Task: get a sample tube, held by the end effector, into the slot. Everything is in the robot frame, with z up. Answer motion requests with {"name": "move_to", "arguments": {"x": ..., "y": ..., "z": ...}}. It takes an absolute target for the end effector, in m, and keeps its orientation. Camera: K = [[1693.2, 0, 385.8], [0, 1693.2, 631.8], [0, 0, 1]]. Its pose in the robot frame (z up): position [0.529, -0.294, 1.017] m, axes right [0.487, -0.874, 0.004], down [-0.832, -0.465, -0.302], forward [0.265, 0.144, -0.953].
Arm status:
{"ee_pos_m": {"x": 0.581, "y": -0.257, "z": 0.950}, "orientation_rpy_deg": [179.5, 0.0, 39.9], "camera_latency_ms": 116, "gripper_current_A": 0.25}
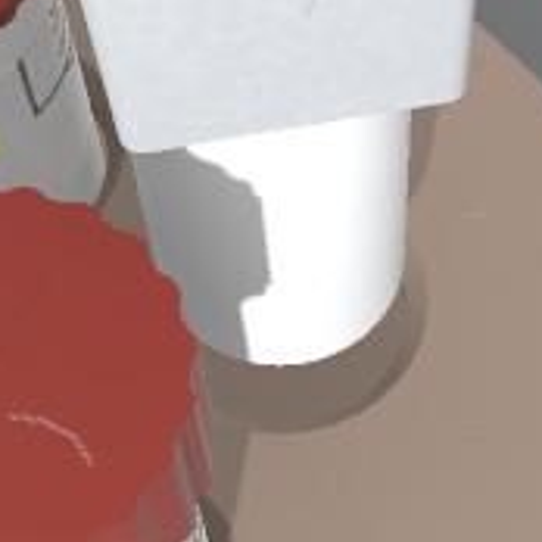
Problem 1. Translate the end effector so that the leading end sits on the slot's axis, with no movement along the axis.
{"name": "move_to", "arguments": {"x": 0.581, "y": -0.257, "z": 0.950}}

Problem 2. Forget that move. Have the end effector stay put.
{"name": "move_to", "arguments": {"x": 0.581, "y": -0.257, "z": 0.950}}
